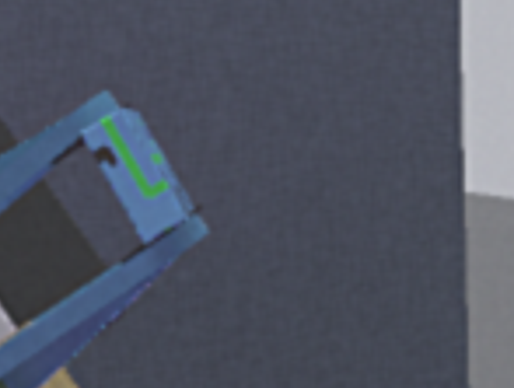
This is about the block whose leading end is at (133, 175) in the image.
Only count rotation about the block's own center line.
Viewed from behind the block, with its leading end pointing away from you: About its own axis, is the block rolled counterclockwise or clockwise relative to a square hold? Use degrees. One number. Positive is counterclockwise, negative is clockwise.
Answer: +6
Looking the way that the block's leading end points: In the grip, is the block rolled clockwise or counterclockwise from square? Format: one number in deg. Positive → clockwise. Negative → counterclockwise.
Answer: -6
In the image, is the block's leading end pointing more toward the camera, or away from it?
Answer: Toward
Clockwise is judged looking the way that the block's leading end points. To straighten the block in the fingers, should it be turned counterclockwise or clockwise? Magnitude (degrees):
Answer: 6° clockwise
